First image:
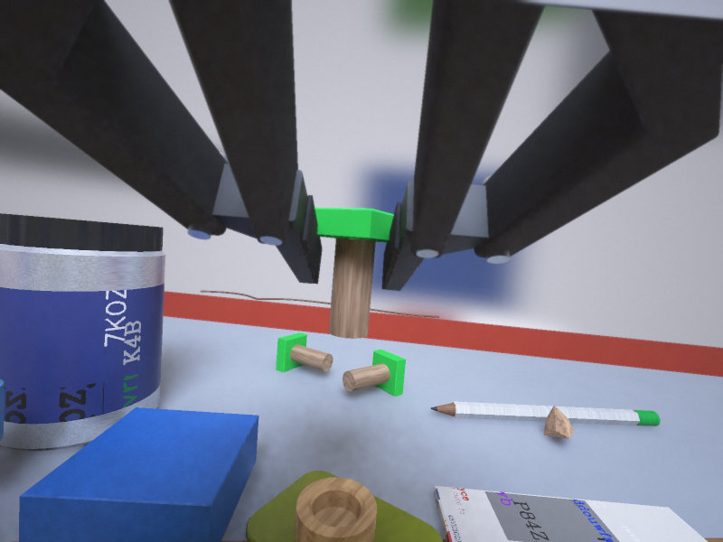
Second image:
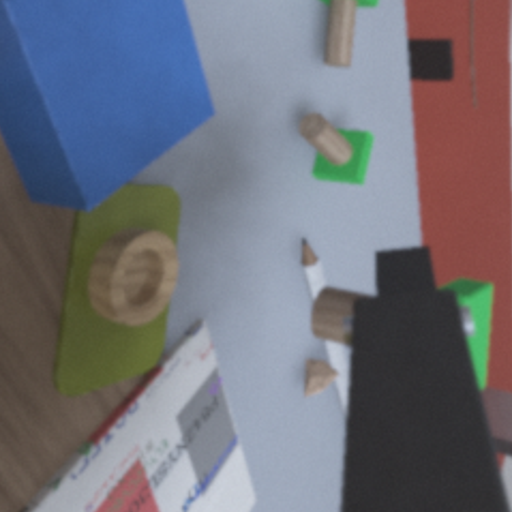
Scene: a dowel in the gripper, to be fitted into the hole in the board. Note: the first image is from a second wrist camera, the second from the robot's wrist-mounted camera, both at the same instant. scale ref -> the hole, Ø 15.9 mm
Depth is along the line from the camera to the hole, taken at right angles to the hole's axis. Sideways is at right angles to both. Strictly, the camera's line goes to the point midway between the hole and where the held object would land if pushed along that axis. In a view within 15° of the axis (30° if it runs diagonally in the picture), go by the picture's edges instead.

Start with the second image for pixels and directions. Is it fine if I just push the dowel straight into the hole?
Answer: Yes. It's lined up and straight, so push it straight in.

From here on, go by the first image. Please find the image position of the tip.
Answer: [348, 333]

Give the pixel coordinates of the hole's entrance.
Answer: [337, 504]

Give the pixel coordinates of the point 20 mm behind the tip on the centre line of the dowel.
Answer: [353, 269]

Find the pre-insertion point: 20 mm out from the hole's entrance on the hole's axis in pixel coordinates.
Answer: [342, 444]

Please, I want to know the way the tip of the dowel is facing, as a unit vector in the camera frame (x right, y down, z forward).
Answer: [-0.08, 0.99, 0.07]

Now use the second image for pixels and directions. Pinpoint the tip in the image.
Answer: [322, 311]

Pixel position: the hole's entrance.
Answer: [146, 278]

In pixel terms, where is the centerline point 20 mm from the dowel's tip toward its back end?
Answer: [401, 329]

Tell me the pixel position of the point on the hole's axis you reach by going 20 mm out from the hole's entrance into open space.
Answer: [203, 290]

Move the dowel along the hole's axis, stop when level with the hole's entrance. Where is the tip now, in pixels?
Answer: [147, 273]

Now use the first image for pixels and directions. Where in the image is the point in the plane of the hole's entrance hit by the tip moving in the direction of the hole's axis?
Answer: [334, 502]
